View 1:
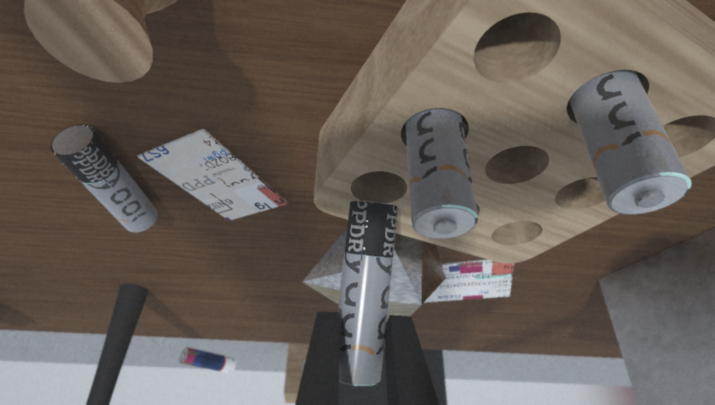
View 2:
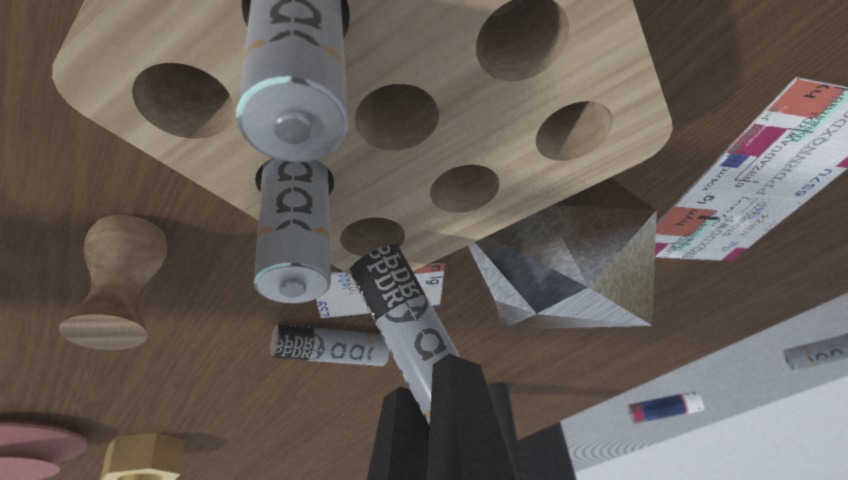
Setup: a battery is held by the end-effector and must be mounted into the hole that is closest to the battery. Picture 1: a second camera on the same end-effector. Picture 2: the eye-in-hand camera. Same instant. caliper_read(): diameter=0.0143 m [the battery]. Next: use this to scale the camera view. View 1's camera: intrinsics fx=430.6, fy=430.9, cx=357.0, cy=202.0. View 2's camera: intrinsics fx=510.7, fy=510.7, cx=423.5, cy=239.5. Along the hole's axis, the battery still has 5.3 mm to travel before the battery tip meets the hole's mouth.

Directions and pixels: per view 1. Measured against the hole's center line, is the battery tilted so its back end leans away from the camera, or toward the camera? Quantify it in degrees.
28° away
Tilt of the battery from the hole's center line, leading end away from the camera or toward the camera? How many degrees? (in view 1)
28° toward
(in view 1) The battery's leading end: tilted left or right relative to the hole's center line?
right
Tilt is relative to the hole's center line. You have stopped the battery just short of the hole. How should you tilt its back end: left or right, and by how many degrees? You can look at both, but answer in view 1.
Right, 7°
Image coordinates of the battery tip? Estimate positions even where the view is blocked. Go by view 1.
(374, 203)
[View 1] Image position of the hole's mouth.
(378, 188)
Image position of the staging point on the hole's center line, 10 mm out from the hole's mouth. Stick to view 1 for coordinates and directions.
(379, 216)
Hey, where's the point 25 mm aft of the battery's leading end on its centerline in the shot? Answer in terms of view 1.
(364, 289)
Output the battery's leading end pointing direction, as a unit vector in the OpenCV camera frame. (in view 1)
[0.11, -0.99, 0.08]
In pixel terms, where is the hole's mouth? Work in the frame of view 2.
(372, 238)
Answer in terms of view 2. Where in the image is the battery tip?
(373, 257)
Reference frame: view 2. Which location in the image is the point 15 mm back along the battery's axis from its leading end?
(401, 309)
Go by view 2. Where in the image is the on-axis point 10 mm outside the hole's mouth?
(375, 270)
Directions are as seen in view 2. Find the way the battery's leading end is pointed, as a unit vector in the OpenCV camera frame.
[-0.48, -0.85, 0.23]
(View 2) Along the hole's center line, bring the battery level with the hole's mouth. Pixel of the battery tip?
(372, 241)
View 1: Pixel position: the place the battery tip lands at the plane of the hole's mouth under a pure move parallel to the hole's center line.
(374, 189)
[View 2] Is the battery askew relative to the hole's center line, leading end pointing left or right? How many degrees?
22° left
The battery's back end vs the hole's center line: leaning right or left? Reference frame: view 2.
right
